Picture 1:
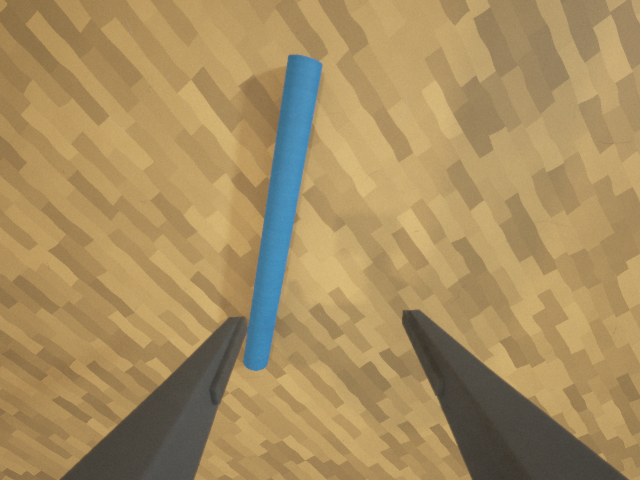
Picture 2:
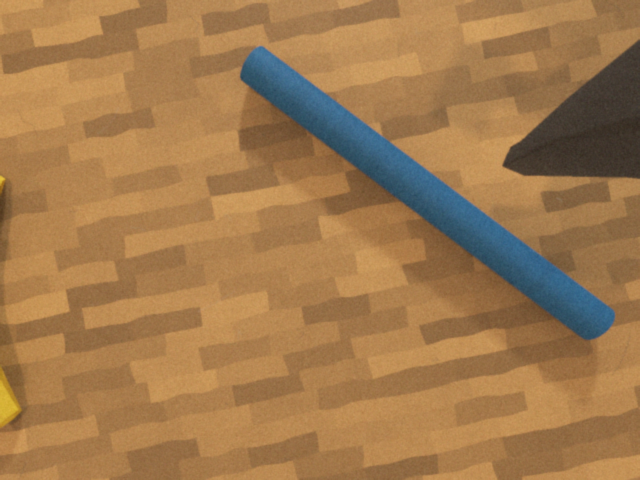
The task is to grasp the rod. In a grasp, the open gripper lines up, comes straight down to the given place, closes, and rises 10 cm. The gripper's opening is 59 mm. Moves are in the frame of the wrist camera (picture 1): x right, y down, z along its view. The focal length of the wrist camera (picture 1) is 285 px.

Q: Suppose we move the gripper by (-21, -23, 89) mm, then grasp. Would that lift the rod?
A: Yes

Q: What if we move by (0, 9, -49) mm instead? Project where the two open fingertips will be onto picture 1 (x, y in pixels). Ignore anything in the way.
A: (189, 432) and (470, 421)

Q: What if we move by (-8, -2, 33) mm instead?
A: (247, 299) and (366, 294)

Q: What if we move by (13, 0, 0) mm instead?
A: (280, 321) and (435, 315)

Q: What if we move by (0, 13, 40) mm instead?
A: (266, 325) and (379, 321)

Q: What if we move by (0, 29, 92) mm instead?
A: (280, 325) and (364, 322)

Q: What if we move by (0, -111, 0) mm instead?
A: (247, 32) and (401, 25)

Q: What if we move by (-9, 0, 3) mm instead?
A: (226, 320) and (376, 314)

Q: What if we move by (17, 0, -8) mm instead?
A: (288, 328) and (455, 322)
